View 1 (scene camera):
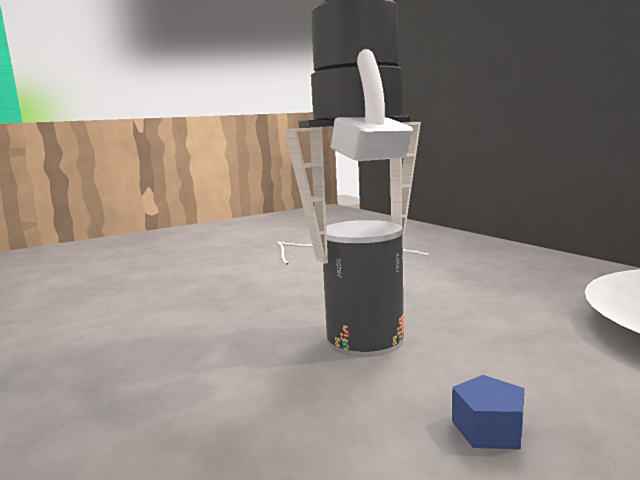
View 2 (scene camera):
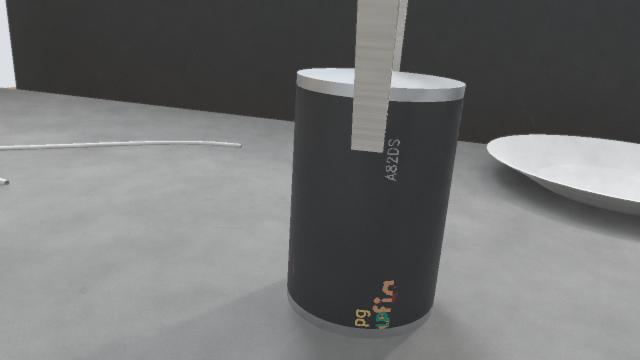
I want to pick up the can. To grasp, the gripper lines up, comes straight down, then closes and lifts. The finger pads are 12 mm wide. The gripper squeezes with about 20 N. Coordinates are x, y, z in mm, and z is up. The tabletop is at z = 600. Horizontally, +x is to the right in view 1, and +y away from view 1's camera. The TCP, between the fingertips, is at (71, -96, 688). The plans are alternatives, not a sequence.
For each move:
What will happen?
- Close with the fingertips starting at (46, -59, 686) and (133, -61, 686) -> It slips out as the fingers close.
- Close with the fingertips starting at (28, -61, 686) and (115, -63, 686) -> It slips out as the fingers close.
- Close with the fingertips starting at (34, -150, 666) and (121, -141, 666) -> The fingers miss it, and close on air.
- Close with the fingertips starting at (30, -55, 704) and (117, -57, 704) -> It slips out as the fingers close.
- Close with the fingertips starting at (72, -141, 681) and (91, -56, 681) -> It's held firmly, and lifts cleanly.
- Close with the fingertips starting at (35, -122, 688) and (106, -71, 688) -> It's held firmly, and lifts cleanly.
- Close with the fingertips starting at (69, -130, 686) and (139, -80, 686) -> A finger hits the can on the way in.
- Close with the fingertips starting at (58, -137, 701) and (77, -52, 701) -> It's held firmly, and lifts cleanly.
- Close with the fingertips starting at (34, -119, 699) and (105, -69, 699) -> It's held firmly, and lifts cleanly.
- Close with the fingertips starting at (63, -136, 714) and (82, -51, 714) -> The fingers miss it, and close on air.
